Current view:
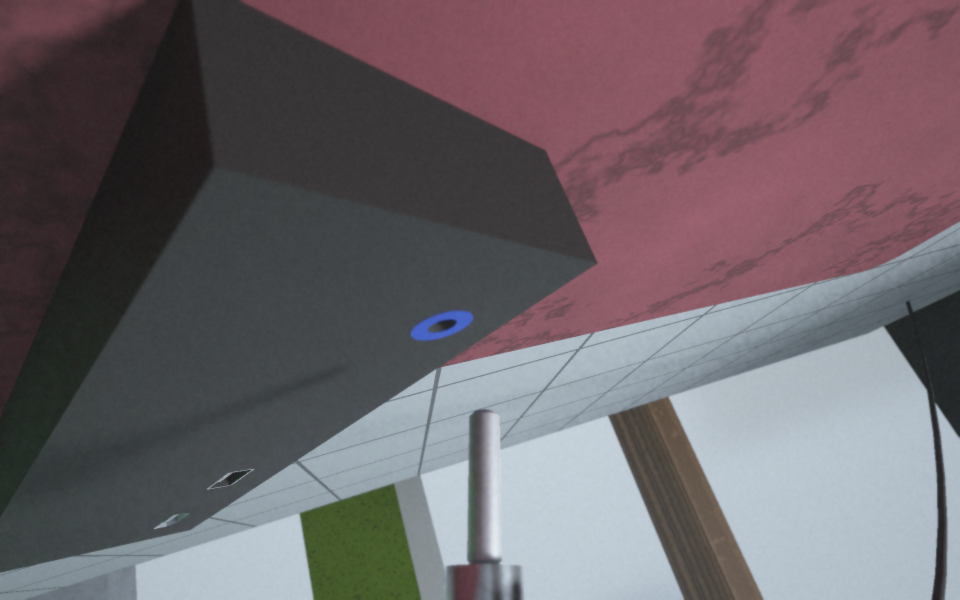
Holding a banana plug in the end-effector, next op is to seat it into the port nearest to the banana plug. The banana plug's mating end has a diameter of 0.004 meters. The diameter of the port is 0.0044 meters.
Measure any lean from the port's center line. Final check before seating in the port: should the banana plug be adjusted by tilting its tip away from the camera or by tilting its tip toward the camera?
It should be adjusted by tilting its tip 8.1° toward the camera.
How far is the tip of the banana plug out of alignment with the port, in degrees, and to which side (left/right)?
17.4 degrees, right
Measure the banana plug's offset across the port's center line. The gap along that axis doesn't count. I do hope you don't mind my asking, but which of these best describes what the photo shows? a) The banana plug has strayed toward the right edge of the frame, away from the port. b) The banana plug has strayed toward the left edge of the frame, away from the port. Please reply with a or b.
a
